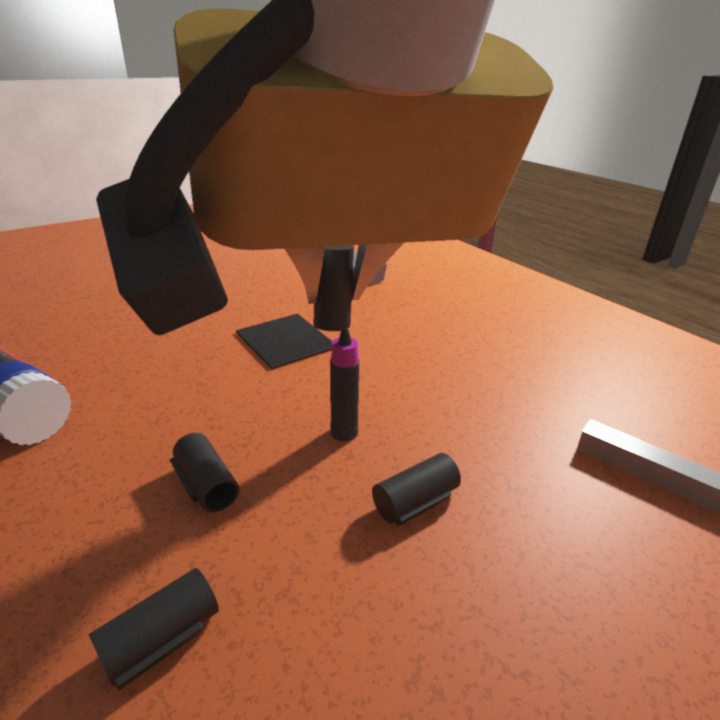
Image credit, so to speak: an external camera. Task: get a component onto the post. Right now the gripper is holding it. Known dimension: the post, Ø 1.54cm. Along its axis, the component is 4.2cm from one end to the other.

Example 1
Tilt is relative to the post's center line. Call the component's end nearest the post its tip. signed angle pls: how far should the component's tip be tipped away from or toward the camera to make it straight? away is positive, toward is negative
+9°
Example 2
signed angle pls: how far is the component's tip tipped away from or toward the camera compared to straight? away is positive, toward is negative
-9°
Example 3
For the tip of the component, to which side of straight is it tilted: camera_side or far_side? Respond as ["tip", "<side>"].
["tip", "camera_side"]
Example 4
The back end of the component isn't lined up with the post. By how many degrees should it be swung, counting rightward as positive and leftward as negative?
-2°
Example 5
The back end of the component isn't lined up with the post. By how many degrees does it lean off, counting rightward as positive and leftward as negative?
+2°
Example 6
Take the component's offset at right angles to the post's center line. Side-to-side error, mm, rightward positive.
-6.9 mm
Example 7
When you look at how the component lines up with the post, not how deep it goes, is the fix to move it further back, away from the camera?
No
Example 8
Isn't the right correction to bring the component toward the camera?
Yes
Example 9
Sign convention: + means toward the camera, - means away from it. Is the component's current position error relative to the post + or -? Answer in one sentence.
The error is -.
